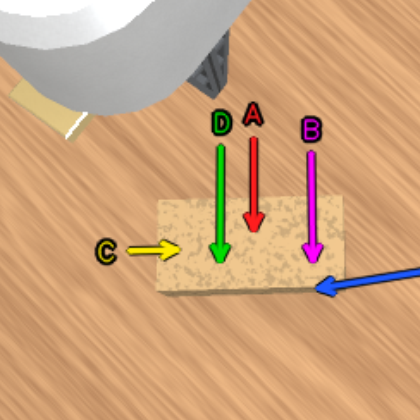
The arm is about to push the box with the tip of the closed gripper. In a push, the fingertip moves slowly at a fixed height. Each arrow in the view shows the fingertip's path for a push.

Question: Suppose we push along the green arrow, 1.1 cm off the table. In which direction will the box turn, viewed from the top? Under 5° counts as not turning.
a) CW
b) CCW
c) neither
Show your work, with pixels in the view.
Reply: The push goes from [220, 147] to [220, 259].
In the view, it goes mostly down.
The center of mass is at [253, 246].
The push's line passes left of the center of mass.
Pushing down, left of the center of mass, turns it counterclockwise.
Answer: b
